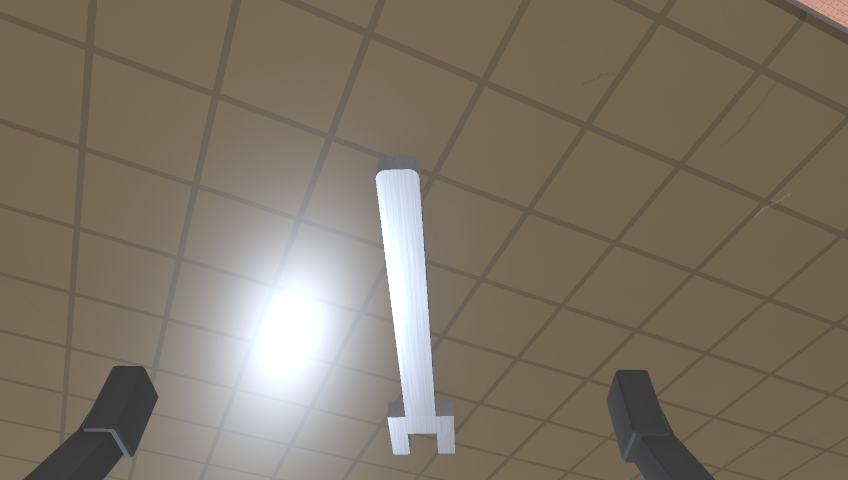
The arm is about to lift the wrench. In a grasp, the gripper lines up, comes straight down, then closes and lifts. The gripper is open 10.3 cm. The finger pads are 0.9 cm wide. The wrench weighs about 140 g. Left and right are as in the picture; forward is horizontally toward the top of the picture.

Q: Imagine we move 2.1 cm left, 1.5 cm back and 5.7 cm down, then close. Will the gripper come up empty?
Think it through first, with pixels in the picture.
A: Open fingertips: (164, 262) and (490, 264)
Their height above the table: 1.7 cm
Way in: clear.
Between the pads: nothing. They close 0.9 cm short of it.
Answer: Yes
